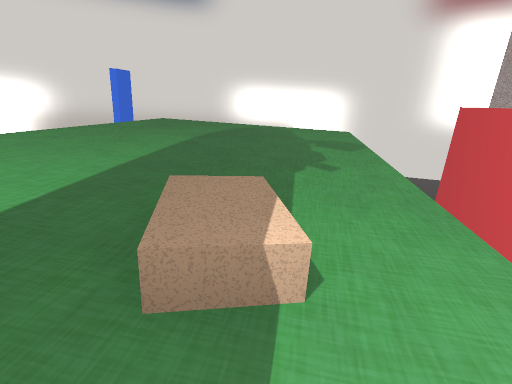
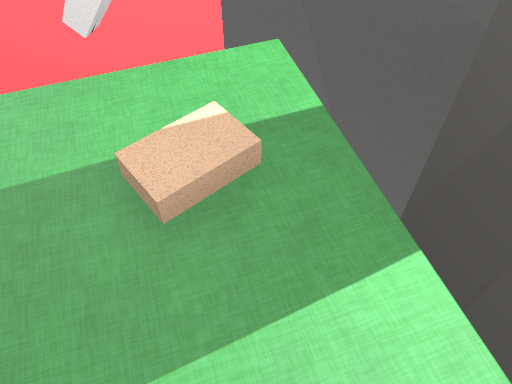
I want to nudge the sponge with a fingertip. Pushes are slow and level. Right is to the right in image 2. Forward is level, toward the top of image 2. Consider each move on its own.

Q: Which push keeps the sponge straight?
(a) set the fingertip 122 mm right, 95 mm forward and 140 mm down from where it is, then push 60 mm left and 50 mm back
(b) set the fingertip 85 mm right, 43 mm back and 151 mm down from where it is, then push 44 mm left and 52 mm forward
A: (a)

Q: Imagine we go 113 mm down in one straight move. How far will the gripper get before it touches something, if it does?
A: All the way

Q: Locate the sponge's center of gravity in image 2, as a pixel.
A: (190, 158)

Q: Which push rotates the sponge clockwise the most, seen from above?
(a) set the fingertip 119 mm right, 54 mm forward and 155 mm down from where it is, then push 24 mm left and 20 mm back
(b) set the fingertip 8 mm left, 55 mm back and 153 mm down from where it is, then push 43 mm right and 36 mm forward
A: (a)

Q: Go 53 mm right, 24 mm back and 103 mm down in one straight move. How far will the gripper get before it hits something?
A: All the way
